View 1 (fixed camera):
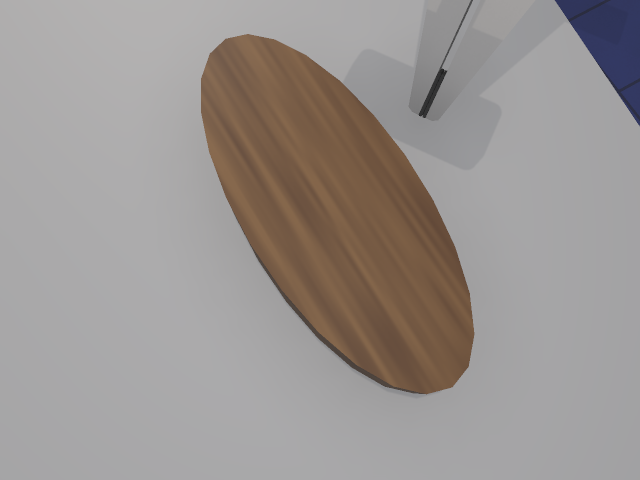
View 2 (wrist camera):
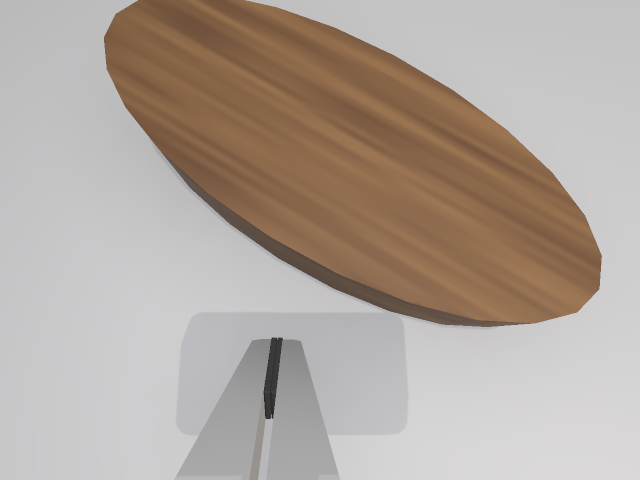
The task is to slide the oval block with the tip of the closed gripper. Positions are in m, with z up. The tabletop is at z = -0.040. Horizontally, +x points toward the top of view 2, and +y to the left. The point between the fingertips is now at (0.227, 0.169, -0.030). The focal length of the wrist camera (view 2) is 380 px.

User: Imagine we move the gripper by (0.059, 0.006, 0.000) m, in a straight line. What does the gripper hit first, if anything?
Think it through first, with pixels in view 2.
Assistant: Path of the gripper's tip: (277, 349) to (265, 169)
Height above the table: 0.010 m to 0.010 m
After 0.025 m, a finger hits the oval block at (293, 257).
Answer: The oval block
